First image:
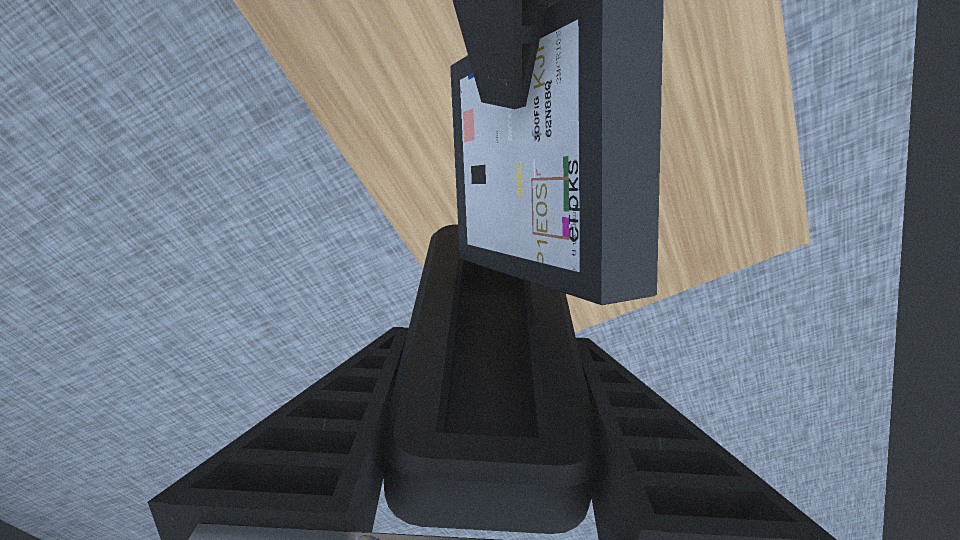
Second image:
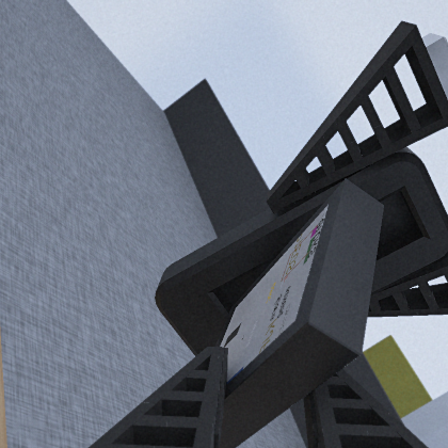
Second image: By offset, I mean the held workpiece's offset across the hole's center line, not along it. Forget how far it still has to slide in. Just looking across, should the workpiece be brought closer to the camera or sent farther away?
farther away
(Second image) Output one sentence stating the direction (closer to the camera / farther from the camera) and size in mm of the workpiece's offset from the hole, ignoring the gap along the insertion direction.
The workpiece is 8.2 mm closer to the camera.
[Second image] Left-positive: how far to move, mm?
-5.3 mm
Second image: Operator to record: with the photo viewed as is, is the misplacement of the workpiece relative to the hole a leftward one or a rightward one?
Leftward
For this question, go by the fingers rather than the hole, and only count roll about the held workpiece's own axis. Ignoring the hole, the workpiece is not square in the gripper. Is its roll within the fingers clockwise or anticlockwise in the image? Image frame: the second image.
Clockwise
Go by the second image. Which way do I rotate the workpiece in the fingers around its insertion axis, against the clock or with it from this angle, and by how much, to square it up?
Against the clock, 27.9°
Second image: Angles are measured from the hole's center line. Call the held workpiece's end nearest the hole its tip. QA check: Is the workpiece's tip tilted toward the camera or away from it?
The tip is tilted 12.6° toward the camera.
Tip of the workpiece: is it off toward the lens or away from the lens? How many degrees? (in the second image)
Toward the lens, 12.6°
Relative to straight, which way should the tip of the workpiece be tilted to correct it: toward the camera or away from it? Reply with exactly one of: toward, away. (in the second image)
away
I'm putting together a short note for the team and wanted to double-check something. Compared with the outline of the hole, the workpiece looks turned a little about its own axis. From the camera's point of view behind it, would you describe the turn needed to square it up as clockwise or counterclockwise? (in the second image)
Clockwise
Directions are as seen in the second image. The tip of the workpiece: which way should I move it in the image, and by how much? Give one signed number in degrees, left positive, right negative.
16.6°
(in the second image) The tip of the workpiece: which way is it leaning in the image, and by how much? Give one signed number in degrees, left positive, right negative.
-16.6°
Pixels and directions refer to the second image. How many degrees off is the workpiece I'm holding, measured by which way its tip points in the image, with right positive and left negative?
16.6°
